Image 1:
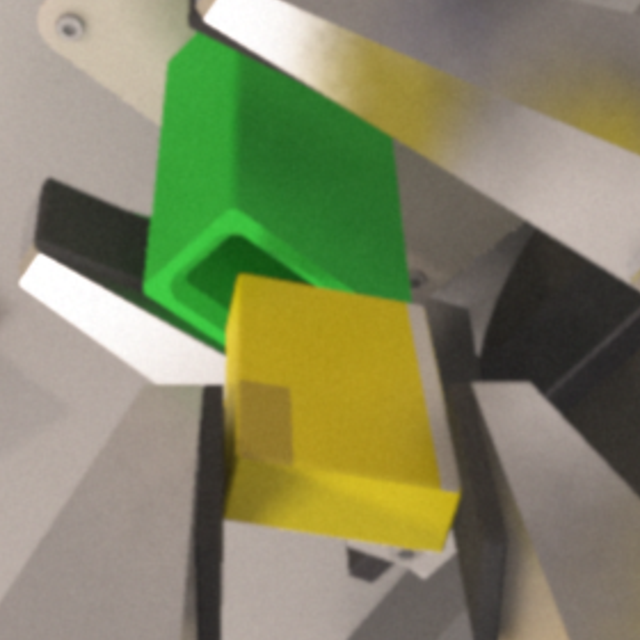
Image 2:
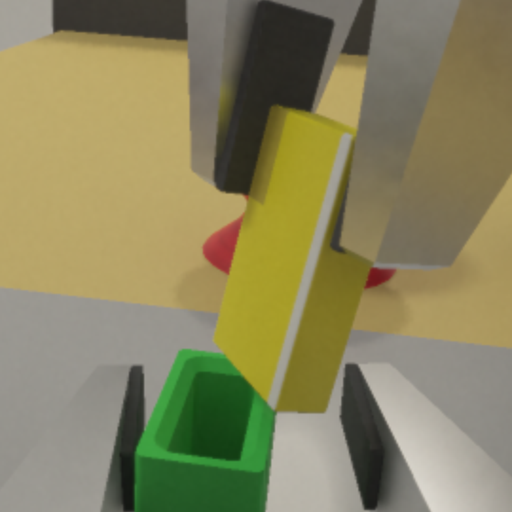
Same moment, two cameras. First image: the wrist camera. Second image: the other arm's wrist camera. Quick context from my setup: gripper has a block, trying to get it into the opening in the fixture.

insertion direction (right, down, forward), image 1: [-0.02, -0.63, 0.77]
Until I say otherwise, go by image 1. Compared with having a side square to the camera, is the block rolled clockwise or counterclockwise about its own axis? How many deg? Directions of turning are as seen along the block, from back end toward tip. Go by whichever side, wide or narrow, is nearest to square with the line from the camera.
clockwise, 17 degrees
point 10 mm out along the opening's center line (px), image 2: (220,347)
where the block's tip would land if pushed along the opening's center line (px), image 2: (261,411)
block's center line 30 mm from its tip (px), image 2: (316,191)
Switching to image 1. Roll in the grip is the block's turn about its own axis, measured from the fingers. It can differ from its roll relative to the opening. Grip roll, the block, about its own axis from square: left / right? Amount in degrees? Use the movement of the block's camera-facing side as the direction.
right, 12 degrees
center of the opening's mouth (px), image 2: (216,402)
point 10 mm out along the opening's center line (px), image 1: (283,365)
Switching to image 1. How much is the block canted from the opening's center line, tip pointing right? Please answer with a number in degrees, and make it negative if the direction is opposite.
-1
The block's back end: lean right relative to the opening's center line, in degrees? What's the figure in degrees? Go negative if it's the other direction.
1
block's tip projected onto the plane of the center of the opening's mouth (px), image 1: (323,286)
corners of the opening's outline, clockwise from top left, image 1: (180,288), (235,239), (381,341), (326,385)
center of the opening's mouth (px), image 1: (282,315)
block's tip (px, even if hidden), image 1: (325,318)
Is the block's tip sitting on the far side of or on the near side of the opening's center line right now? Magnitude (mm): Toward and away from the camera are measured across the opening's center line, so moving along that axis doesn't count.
near side, 4.9 mm
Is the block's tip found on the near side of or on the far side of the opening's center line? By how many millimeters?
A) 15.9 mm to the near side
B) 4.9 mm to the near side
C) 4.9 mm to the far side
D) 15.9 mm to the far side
B
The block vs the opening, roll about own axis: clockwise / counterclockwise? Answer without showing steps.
counterclockwise
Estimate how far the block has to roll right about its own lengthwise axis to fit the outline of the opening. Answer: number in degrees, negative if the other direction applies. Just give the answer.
30
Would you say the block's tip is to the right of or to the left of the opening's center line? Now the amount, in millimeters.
right, 5.6 mm
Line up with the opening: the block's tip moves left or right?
left
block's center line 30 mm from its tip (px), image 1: (337,452)
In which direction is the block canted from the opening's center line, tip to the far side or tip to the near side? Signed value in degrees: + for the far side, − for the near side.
11
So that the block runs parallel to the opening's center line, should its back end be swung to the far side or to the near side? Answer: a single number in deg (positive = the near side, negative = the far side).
-11
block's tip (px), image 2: (265,375)
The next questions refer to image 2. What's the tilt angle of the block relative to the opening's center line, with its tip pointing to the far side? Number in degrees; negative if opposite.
-6
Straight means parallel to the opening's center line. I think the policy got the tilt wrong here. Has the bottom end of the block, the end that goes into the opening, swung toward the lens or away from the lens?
toward
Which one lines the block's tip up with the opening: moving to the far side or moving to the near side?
far side
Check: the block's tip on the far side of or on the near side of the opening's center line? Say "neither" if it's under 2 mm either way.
neither
